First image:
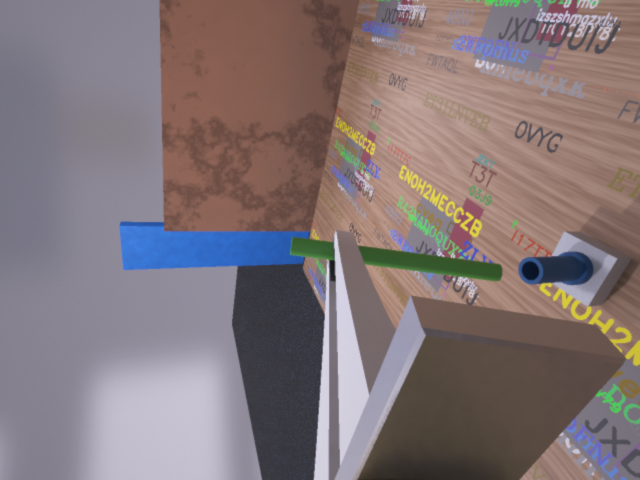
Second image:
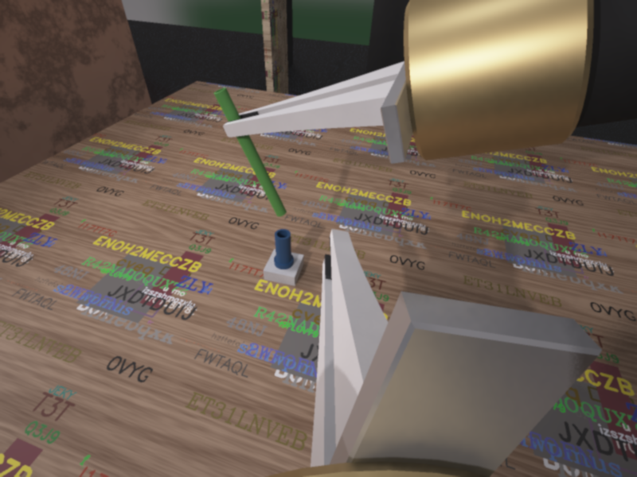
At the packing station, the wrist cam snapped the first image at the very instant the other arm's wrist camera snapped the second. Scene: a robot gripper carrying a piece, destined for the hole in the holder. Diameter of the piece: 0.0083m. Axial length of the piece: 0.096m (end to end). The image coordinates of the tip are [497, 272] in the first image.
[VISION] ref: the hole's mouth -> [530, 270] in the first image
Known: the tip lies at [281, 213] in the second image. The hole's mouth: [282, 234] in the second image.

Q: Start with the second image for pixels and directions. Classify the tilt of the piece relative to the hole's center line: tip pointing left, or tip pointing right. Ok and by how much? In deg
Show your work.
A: Tip at [281, 213]
50 mm back along its center line: [253, 156]
If it were straight, that would be at [278, 154]
The difference has a component of 26.0 px left
At about 1.47 px/mm, that's 26.0 / 1.47 = 17.7 mm
Its rear end leans asin(17.7 / 50) = 21° that way, so its tip points right
=> 21° right
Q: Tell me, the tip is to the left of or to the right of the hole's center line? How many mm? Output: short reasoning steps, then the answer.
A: Tip at [281, 213], hole at [282, 234]
Gap along the axis ≈ 21.3 mm
Pushed straight in, it lands at [282, 234]
Its miss has a component of 0.0 px right
Scale that way ≈ 1.23 px/mm
Offset = 0.0 / 1.23 = 0.0 mm
=> 0.0 mm
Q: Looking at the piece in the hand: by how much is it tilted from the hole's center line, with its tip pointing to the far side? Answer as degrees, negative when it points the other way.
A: -6
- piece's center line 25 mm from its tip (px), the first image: [444, 265]
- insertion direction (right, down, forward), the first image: [0.93, -0.01, 0.38]
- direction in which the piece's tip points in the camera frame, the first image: [0.99, 0.13, 0.04]
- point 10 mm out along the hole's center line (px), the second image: [282, 224]
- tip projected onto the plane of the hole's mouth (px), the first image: [530, 270]
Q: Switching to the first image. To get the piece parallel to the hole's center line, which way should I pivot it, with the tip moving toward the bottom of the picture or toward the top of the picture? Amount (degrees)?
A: 11° up
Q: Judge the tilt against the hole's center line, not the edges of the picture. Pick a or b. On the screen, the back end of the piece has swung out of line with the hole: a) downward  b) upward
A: b
